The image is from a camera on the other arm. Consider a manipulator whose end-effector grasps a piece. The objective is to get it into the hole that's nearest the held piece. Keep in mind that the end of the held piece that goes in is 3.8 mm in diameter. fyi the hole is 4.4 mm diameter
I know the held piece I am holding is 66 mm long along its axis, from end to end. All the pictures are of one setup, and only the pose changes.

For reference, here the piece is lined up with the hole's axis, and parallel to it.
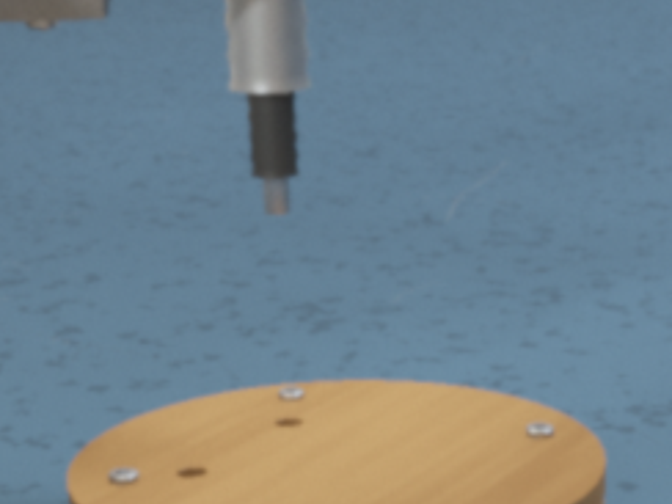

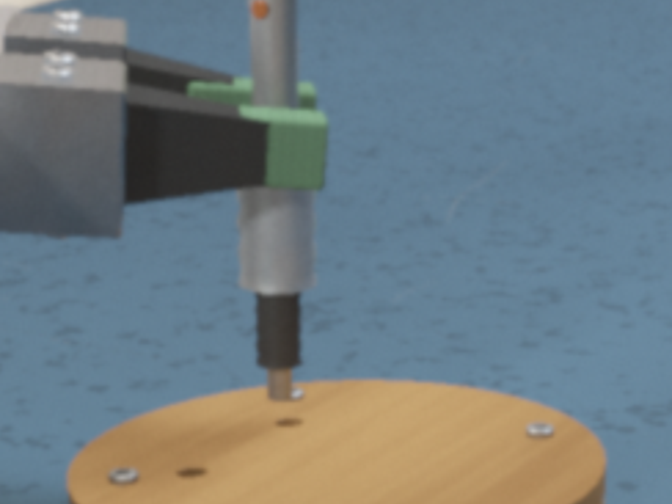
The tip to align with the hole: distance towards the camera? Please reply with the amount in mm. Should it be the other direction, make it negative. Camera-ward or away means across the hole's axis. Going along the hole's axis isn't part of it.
-0.6
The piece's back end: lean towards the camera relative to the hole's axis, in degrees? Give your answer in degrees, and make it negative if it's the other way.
+1.3
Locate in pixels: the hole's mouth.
(289, 422)
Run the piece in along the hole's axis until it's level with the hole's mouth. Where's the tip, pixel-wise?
(281, 423)

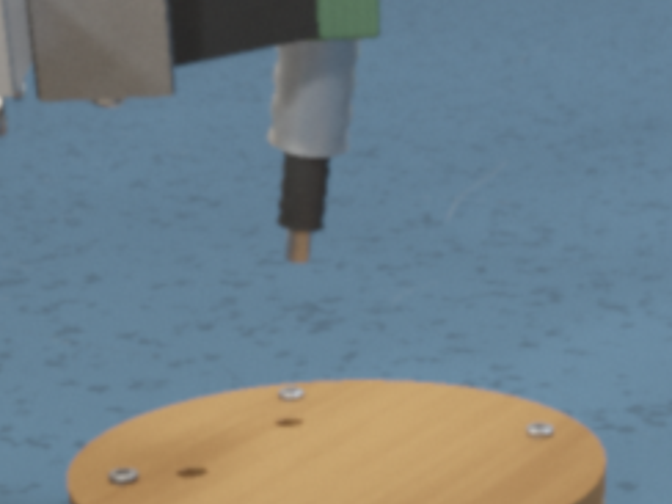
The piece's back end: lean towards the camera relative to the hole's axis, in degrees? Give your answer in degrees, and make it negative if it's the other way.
+10.6
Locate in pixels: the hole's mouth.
(289, 422)
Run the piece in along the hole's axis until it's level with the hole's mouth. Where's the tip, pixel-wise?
(305, 421)

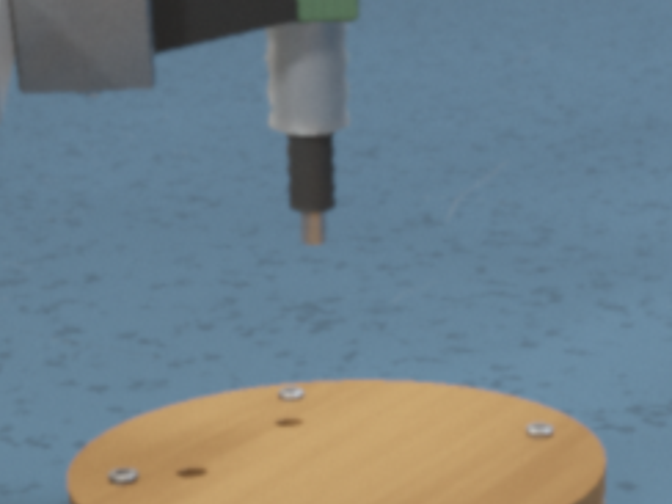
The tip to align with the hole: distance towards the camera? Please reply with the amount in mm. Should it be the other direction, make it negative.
+1.8
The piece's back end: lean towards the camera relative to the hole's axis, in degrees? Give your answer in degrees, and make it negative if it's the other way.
+8.4
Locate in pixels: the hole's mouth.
(289, 422)
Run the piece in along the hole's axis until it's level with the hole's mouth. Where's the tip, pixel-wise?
(322, 417)

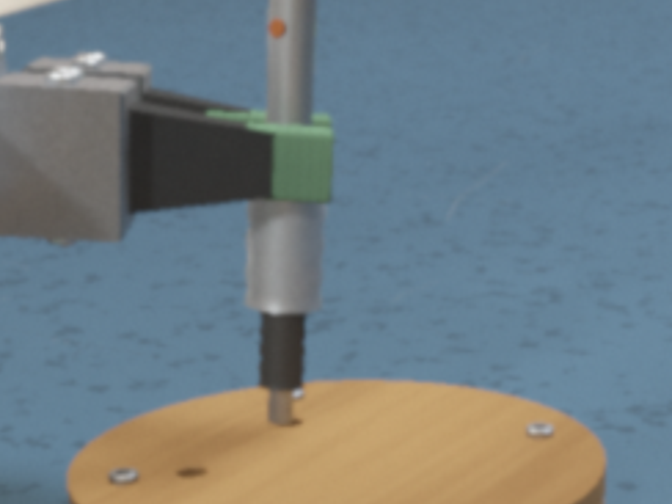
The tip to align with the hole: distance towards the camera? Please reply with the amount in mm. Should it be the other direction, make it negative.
-3.9
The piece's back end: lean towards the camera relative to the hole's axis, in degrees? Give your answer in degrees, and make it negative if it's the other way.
-2.3
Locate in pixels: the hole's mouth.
(289, 422)
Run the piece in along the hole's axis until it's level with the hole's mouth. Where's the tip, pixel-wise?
(280, 430)

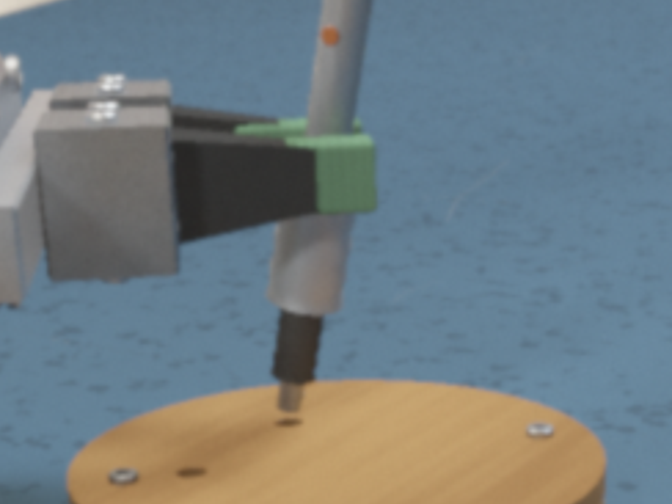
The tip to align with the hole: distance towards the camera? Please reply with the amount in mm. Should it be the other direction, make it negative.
-0.1
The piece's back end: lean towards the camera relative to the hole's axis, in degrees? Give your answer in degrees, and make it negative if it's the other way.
+7.4
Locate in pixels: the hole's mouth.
(289, 422)
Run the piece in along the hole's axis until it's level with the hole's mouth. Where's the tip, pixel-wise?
(289, 422)

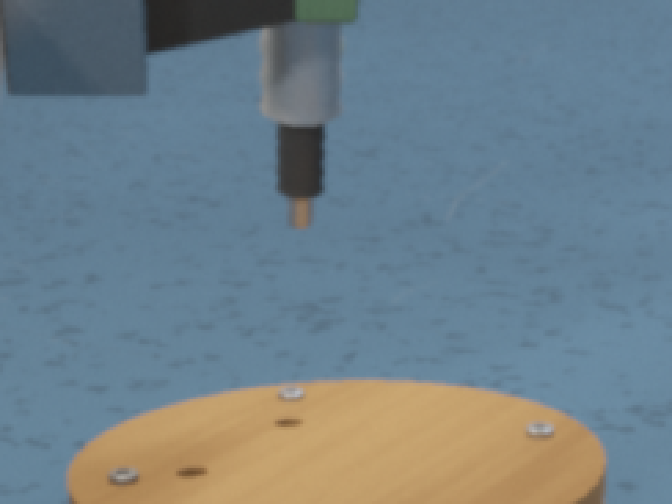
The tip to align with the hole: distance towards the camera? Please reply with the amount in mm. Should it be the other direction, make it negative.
+0.1
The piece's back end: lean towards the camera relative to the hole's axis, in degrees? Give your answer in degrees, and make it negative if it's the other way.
+16.3
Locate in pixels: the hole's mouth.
(289, 422)
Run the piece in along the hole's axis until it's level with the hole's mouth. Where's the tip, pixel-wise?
(310, 420)

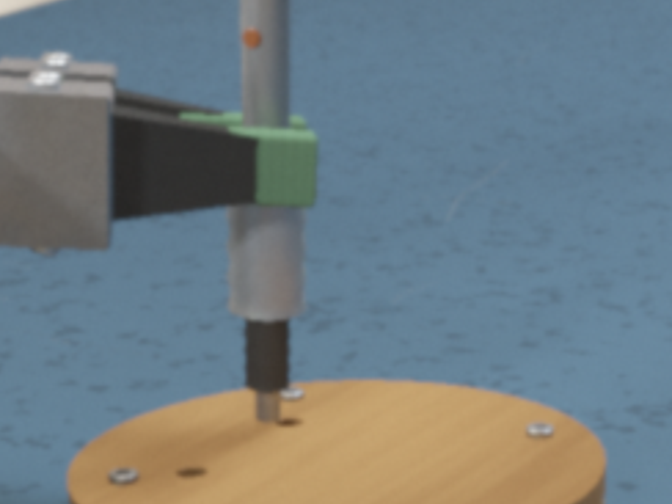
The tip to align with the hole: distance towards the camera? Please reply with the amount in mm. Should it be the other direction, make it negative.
-1.7
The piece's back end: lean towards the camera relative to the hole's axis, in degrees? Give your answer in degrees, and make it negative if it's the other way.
+5.7
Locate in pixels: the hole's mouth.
(289, 422)
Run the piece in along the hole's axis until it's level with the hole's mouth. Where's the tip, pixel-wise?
(268, 426)
